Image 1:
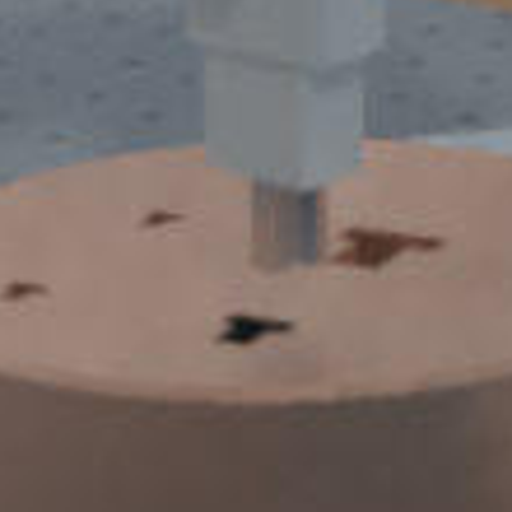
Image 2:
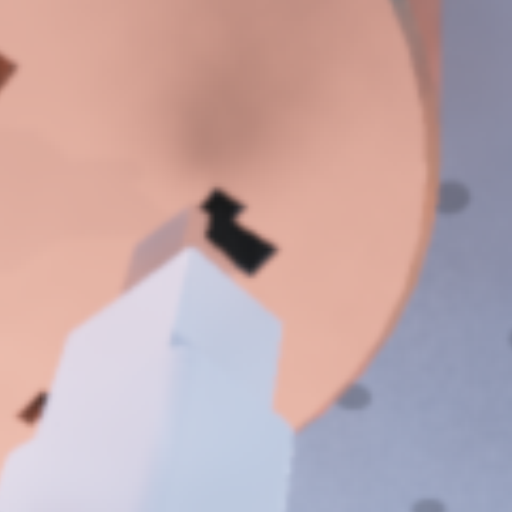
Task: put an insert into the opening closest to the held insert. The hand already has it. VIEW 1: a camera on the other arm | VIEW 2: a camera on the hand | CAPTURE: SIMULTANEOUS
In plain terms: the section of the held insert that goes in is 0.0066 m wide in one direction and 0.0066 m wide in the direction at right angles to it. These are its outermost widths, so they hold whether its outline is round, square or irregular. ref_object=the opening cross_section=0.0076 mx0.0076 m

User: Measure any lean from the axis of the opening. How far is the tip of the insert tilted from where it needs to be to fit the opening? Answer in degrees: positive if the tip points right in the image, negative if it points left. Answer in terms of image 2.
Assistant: -2°
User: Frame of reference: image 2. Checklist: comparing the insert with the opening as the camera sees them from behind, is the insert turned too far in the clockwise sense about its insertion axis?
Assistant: Yes
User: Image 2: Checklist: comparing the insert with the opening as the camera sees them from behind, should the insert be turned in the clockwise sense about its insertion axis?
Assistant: No
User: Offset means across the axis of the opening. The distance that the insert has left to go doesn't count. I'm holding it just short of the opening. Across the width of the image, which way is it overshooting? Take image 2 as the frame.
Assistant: To the left.
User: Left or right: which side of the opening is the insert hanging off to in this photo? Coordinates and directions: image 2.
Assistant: left
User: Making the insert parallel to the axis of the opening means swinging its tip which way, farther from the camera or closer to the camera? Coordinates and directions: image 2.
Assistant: closer
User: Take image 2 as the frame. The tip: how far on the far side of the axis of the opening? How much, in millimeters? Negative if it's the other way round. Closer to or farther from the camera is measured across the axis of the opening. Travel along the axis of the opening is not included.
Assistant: -3.6
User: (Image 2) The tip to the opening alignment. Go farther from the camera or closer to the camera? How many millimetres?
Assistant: farther, 3.6 mm
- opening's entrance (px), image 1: (248, 330)
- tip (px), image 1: (282, 263)
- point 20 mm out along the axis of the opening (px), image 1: (239, 147)
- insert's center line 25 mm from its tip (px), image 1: (283, 32)
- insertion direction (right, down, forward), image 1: [0.08, 0.96, 0.26]
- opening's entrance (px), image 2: (227, 240)
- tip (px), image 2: (192, 247)
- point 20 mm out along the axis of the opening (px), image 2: (188, 400)
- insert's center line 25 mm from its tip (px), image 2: (143, 463)
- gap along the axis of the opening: 6.6 mm
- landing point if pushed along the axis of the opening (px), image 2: (205, 200)
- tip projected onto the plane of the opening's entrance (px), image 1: (285, 322)
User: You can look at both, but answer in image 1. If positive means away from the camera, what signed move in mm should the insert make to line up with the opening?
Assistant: -2.2 mm
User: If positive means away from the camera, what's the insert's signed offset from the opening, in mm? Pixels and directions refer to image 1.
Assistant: +2.2 mm
